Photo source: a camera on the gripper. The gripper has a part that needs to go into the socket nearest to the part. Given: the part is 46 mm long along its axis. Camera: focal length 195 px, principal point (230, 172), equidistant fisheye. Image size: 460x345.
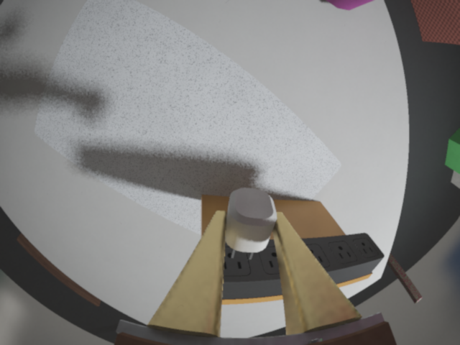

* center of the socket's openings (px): (231, 260)
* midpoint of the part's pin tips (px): (240, 250)
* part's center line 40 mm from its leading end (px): (251, 209)
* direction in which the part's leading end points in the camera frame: [-0.13, 0.87, 0.47]
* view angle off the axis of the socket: 39 degrees
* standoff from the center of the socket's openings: 0.0262 m
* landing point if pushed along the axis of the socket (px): (234, 270)
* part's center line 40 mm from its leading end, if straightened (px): (253, 207)
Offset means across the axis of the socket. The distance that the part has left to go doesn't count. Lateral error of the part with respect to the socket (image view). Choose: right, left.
Right
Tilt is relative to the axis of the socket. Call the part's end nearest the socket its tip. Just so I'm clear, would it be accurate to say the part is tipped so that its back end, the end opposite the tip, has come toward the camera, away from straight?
Yes
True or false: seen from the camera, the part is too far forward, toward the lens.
True
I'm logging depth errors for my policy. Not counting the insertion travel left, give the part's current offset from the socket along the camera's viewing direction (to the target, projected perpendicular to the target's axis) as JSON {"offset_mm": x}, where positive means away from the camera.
{"offset_mm": -9.1}
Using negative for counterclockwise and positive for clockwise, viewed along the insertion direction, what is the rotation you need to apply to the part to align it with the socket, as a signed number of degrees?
-8°
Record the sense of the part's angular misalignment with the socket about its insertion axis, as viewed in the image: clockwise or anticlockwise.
clockwise
